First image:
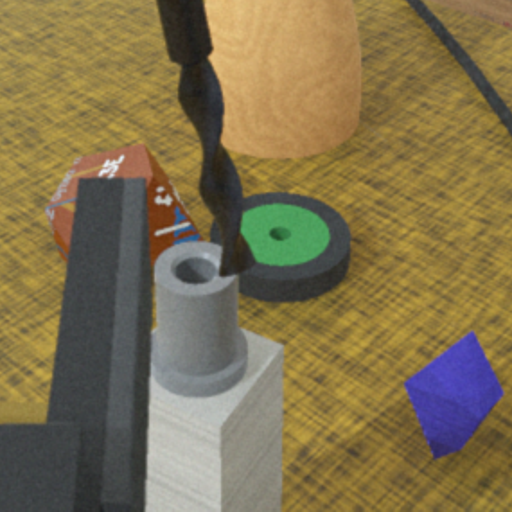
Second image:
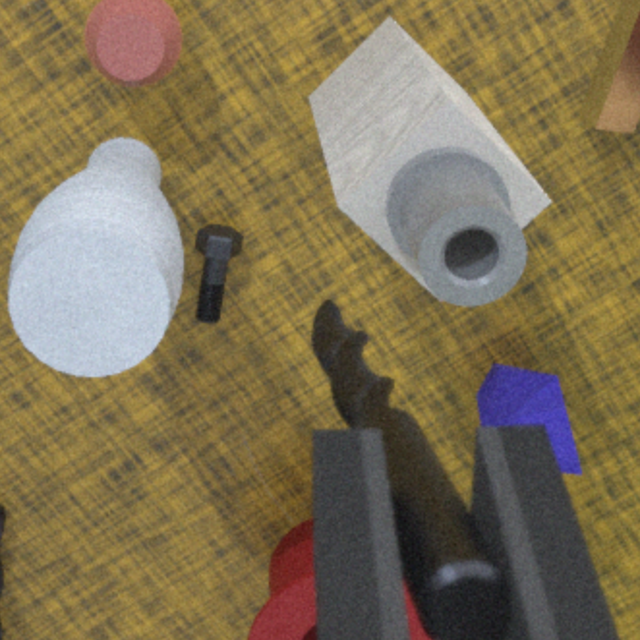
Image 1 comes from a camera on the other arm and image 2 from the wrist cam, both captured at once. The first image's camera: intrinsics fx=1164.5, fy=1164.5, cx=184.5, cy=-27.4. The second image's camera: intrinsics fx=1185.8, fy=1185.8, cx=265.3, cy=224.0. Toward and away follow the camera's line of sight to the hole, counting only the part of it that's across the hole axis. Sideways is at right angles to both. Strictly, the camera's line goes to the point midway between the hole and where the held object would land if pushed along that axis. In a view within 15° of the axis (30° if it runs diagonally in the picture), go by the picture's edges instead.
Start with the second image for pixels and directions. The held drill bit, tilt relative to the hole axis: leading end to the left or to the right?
left

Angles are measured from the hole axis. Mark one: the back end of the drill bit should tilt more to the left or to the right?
left

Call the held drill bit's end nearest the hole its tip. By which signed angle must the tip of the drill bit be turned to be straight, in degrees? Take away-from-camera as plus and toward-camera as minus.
-8°

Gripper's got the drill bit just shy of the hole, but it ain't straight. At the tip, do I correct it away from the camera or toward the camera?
Toward
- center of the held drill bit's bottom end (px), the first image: (237, 267)
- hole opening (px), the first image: (195, 267)
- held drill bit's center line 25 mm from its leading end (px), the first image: (210, 145)
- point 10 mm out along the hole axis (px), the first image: (194, 225)
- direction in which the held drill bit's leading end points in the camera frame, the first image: [0.19, 0.90, 0.40]
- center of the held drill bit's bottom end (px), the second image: (331, 324)
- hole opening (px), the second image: (472, 256)
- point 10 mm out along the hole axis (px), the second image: (486, 283)
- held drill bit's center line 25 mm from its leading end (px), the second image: (360, 384)
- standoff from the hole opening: 17.1 mm
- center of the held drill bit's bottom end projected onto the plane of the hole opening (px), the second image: (322, 275)
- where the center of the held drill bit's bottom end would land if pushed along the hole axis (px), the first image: (237, 345)
